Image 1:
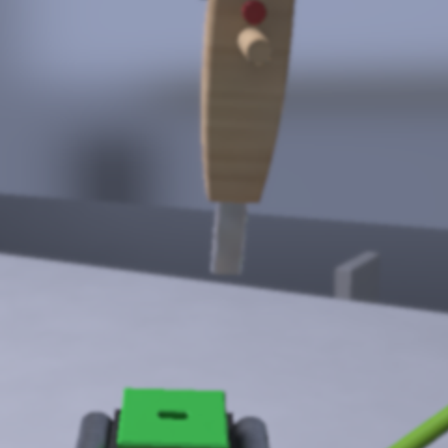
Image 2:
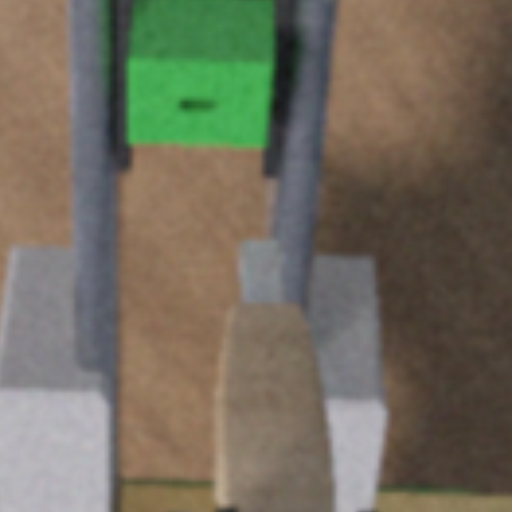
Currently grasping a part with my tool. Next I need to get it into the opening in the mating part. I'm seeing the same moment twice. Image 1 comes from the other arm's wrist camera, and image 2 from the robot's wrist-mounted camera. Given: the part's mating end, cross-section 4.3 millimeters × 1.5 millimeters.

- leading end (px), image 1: [226, 272]
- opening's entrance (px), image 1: [173, 414]
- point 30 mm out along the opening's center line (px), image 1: [178, 235]
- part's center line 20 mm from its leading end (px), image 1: [239, 129]
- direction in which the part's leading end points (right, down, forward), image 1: [-0.05, 0.91, 0.40]
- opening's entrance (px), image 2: [199, 106]
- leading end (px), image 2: [260, 245]
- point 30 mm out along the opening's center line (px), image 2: [193, 307]
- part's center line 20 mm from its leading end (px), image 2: [269, 386]
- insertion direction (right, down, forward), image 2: [0.00, -0.71, 0.70]
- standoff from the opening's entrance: 23 mm
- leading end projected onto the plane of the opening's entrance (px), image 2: [260, 93]
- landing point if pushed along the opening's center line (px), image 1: [218, 405]
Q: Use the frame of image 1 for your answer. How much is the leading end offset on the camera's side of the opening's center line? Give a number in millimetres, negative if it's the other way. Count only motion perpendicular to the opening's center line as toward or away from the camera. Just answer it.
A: -3
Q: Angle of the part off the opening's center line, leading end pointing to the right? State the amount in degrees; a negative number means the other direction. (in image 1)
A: -2
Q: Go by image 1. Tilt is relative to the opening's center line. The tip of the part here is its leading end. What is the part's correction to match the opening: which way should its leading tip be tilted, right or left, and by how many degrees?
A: Right, 2 degrees
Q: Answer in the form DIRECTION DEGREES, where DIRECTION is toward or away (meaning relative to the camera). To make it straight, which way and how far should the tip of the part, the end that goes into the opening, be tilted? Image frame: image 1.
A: away 6
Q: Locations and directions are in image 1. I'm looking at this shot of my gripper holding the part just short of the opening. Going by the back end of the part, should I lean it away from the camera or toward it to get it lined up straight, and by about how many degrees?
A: Toward the camera, 6°
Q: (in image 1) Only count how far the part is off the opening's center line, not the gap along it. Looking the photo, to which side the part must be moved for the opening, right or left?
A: Left
